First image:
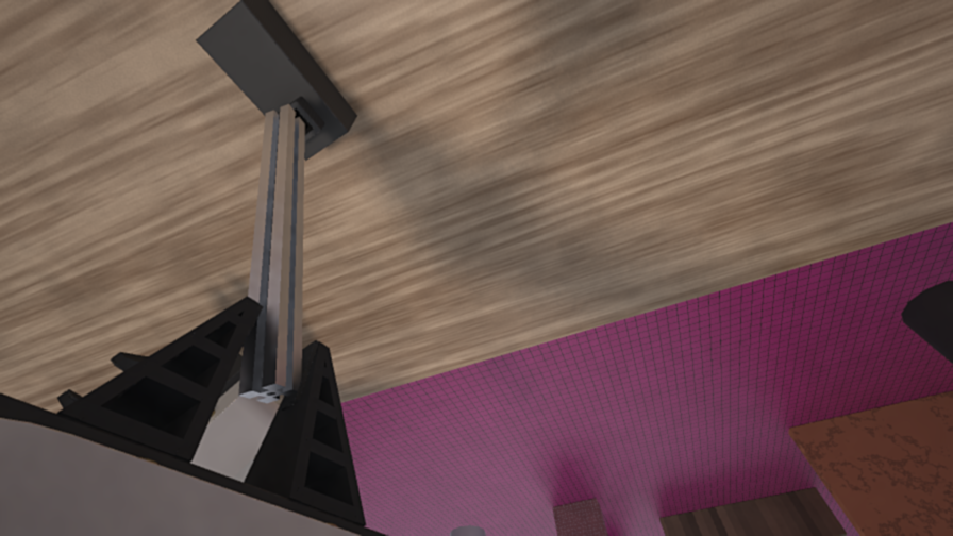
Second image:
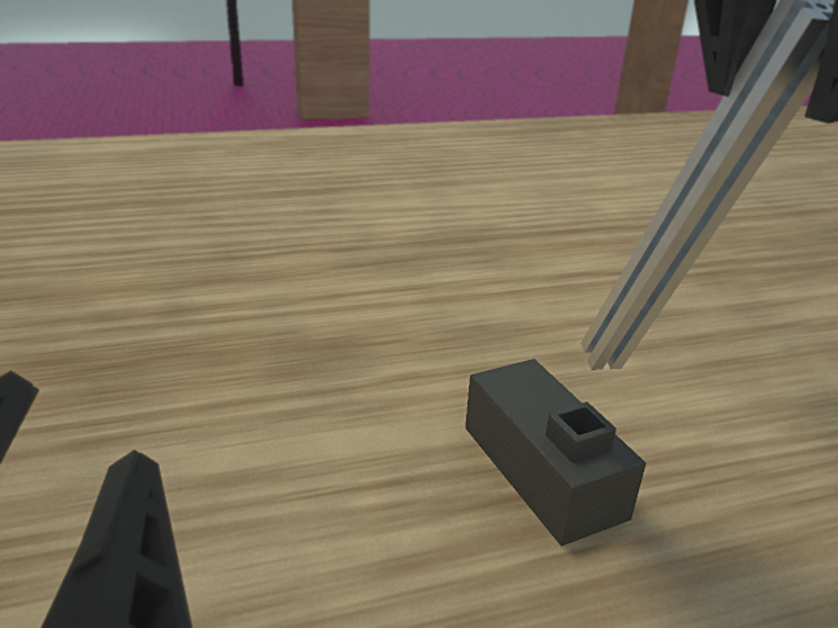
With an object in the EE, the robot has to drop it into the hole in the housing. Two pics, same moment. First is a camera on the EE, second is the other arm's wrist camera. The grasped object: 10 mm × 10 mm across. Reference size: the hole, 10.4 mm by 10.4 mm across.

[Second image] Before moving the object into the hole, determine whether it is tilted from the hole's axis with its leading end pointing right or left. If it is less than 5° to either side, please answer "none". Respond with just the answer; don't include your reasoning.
left

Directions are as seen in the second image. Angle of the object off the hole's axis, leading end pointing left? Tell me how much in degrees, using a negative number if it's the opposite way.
14

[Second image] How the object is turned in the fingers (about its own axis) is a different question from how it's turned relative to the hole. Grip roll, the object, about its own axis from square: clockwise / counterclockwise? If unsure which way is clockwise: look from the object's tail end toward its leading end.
clockwise

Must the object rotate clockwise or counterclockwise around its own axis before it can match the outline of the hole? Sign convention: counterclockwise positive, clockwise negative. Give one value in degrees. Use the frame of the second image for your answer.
13

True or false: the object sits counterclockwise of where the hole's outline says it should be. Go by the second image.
False.

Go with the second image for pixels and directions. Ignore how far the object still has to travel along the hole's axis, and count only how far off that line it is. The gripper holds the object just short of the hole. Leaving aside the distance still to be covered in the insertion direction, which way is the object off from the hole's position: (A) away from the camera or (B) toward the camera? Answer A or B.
A

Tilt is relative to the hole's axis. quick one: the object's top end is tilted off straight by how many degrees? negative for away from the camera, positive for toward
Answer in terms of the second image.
+16°

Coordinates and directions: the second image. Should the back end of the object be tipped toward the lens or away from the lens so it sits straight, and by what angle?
Away from the lens, 16°
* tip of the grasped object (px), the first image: [285, 118]
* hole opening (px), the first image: [296, 125]
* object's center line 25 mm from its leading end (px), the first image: [283, 162]
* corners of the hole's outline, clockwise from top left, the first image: [278, 121], [295, 108], [313, 129], [296, 141]
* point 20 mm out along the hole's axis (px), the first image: [281, 142]
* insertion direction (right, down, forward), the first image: [-0.05, -0.62, 0.79]
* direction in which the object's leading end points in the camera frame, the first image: [-0.22, -0.82, 0.53]
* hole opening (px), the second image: [582, 420]
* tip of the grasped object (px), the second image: [600, 355]
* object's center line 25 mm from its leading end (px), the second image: [634, 302]
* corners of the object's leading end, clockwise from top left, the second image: [580, 343], [610, 342], [621, 368], [591, 370]
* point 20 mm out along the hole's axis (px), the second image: [593, 365]
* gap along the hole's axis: 18.2 mm
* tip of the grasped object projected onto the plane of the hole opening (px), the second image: [591, 404]
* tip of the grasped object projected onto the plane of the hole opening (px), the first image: [299, 105]

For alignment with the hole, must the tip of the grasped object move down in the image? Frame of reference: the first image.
yes

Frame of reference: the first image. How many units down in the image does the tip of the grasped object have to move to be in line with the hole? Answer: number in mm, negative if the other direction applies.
8.6
